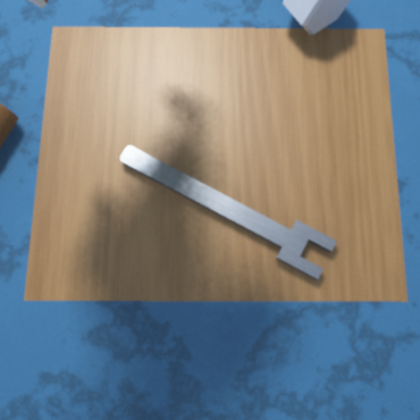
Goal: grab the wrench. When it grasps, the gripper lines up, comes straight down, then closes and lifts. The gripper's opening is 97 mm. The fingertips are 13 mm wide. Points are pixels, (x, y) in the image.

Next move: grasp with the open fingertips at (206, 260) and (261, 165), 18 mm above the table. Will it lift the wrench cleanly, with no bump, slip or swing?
No.
